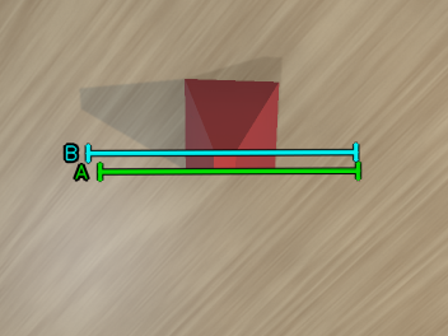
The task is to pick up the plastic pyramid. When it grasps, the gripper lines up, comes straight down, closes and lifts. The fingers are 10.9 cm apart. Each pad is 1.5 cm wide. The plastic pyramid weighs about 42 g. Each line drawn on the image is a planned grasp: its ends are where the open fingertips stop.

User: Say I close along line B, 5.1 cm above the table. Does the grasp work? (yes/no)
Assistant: yes
